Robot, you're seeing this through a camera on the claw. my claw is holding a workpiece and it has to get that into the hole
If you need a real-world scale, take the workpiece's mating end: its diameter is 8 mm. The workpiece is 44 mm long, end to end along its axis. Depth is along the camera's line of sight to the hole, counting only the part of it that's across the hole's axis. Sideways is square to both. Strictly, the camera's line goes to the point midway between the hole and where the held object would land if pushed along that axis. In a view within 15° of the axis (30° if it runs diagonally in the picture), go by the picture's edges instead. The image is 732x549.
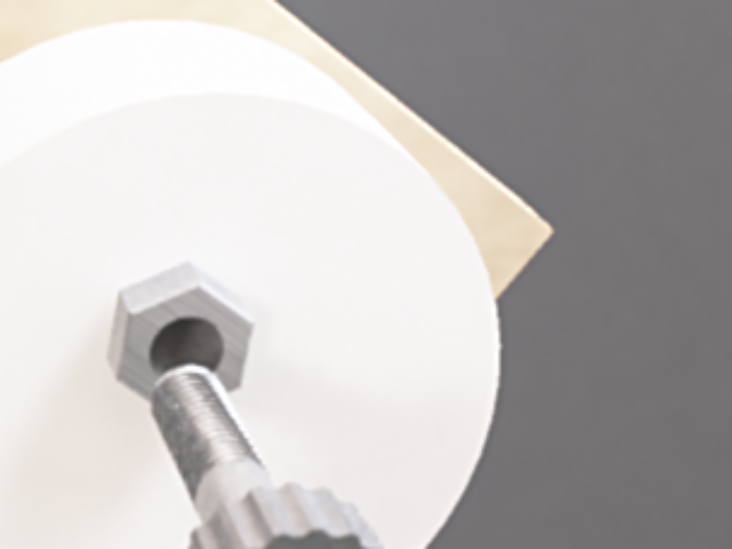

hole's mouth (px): [186, 351]
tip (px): [185, 398]
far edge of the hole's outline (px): [202, 381]
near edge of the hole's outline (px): [171, 321]
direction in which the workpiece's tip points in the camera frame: [-0.25, -0.33, 0.91]
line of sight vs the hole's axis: 28°
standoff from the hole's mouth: 7.2 mm
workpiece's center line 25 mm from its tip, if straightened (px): [244, 517]
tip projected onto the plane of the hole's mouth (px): [170, 369]
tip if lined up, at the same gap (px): [202, 380]
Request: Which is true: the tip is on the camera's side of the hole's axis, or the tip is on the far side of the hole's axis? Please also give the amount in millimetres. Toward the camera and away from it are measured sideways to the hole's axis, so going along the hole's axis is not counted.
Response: far side, 1.1 mm
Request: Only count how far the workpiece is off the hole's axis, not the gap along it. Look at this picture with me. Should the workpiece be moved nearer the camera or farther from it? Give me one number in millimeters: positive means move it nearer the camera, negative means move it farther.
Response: +1.1 mm
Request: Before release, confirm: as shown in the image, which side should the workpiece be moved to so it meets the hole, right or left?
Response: Right
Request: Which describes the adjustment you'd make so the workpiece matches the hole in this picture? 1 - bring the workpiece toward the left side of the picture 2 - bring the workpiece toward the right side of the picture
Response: 2
